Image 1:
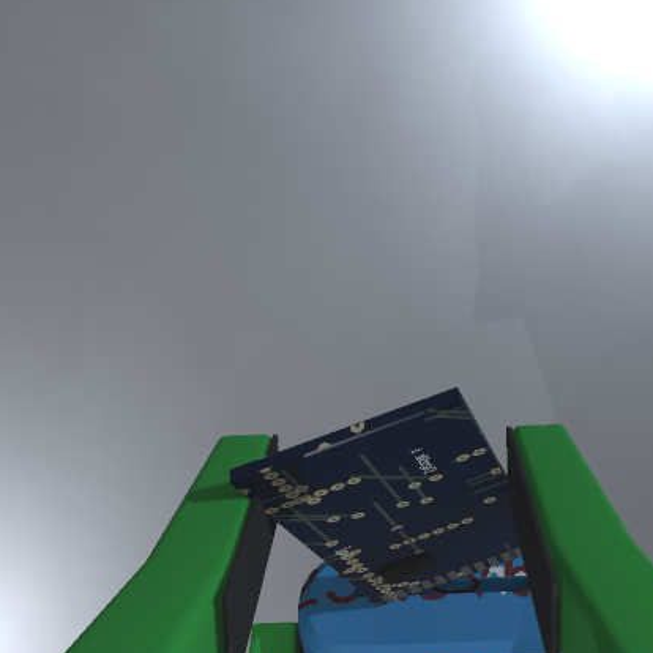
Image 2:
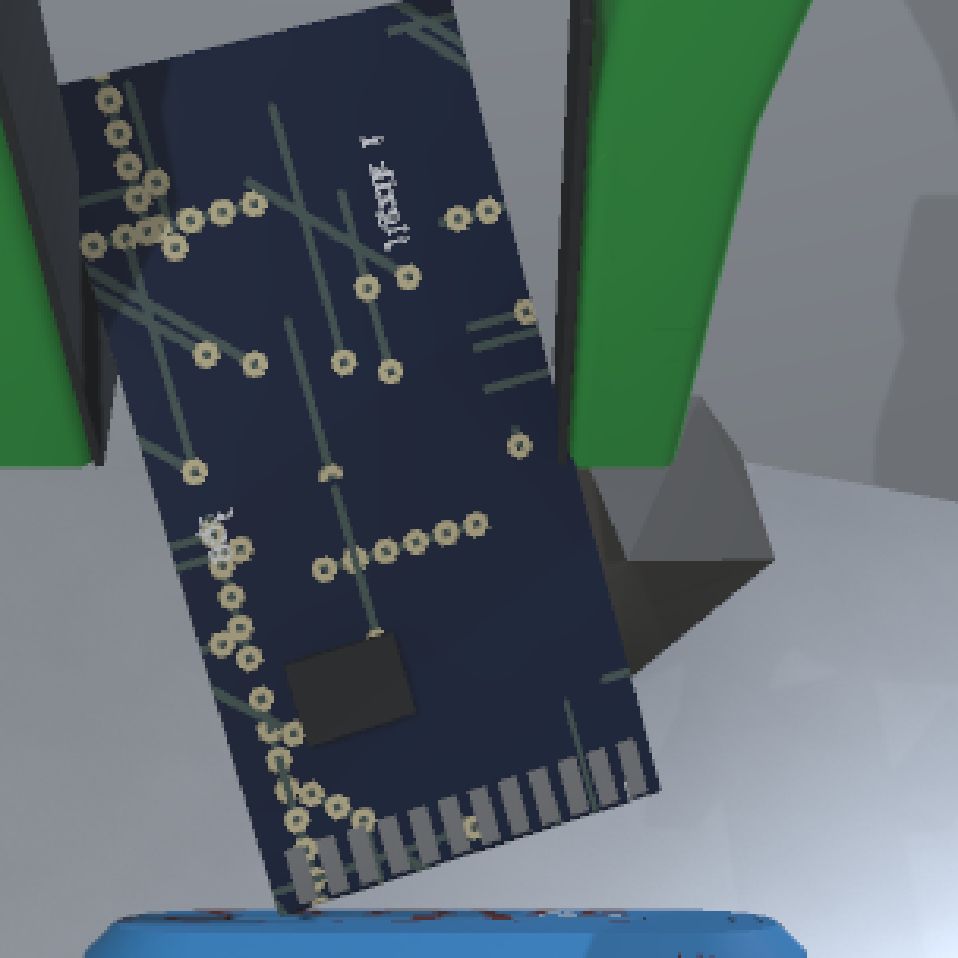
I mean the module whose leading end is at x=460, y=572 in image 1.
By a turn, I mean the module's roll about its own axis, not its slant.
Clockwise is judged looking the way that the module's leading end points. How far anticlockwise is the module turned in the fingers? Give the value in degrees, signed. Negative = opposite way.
12
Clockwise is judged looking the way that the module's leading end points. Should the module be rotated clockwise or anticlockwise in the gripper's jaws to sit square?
clockwise
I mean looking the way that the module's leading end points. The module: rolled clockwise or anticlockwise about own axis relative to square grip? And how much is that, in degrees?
anticlockwise, 12 degrees
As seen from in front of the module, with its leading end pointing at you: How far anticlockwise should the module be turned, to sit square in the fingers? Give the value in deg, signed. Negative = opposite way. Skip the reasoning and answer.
12
